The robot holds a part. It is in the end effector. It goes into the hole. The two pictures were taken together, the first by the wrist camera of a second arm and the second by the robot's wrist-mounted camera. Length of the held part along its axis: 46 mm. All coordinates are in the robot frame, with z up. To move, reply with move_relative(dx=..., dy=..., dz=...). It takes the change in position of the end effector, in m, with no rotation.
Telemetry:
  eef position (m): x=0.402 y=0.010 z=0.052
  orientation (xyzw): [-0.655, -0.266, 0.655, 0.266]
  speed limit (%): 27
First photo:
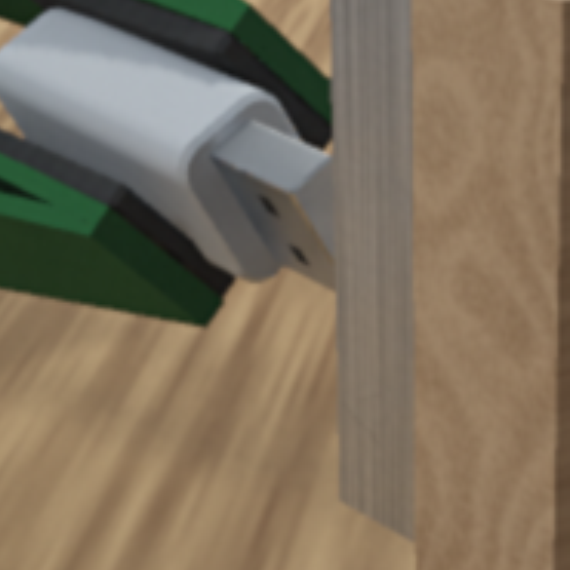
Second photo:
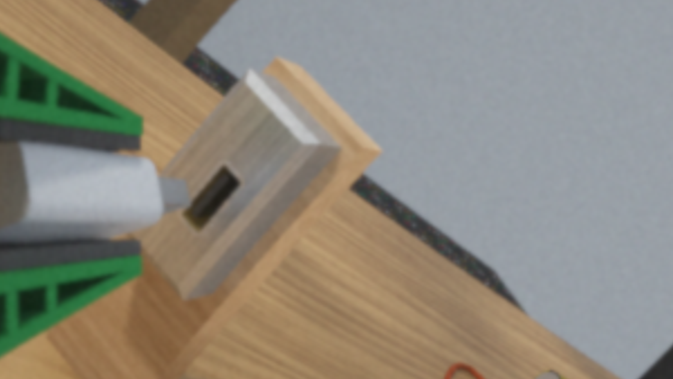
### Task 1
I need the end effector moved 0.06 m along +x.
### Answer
move_relative(dx=0.060, dy=0.000, dz=0.000)
